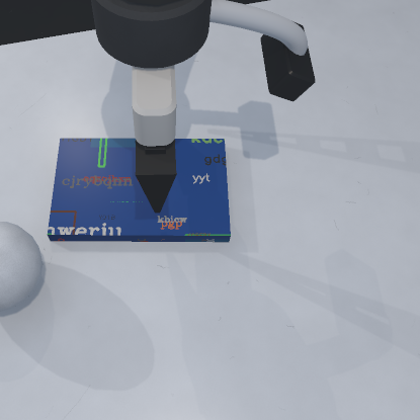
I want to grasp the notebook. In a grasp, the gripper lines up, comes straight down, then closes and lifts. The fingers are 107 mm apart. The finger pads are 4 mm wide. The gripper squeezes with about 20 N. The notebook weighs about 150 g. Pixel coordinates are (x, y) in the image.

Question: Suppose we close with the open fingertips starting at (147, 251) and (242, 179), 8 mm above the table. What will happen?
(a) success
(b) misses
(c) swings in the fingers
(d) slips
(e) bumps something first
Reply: d
